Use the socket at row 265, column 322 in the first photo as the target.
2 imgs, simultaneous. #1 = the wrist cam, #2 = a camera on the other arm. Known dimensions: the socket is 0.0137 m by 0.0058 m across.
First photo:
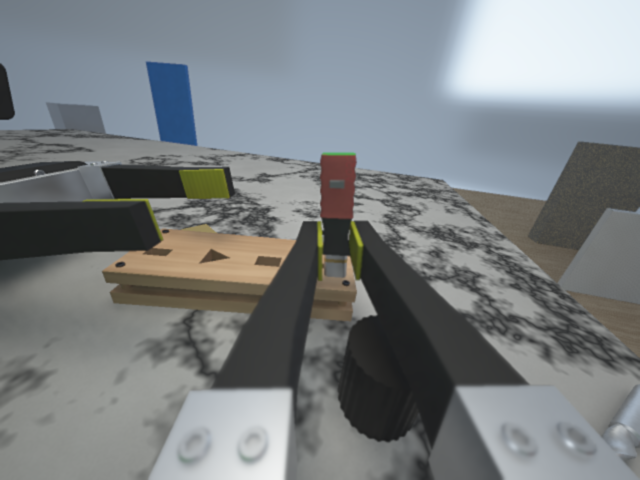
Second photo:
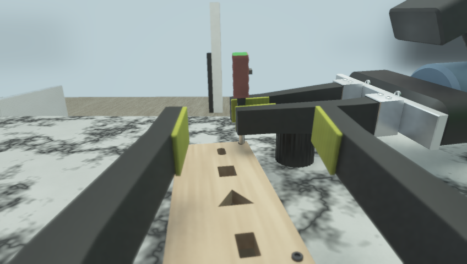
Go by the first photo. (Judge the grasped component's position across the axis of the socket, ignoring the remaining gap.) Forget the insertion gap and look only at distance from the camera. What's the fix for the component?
Move it away from the camera.
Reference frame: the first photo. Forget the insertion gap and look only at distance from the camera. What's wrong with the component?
Too close to the camera.
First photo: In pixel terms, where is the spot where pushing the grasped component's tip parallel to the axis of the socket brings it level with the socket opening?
(333, 282)
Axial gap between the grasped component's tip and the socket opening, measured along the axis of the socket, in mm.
4.6 mm
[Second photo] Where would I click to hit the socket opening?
(221, 151)
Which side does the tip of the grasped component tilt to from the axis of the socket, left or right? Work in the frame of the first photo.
Right
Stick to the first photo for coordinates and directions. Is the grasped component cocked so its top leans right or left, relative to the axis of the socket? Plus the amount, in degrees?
6° left
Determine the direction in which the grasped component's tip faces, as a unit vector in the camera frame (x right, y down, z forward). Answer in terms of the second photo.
[0.03, 0.92, 0.38]
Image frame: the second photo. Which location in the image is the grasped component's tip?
(241, 140)
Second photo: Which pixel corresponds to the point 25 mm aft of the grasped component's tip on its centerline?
(241, 107)
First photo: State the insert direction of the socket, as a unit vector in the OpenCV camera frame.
[-0.09, 0.89, 0.45]
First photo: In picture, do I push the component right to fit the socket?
No
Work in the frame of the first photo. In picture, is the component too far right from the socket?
Yes
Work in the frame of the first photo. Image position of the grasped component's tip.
(335, 275)
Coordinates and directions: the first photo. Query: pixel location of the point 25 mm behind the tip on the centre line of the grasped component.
(336, 232)
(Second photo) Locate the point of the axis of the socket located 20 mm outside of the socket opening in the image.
(220, 123)
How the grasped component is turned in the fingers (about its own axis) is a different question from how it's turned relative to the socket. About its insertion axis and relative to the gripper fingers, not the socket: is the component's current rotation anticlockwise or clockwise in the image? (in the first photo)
clockwise
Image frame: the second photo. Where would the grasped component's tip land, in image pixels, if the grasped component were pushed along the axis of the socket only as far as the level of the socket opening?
(241, 146)
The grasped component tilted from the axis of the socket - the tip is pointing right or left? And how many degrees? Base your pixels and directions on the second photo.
1° right
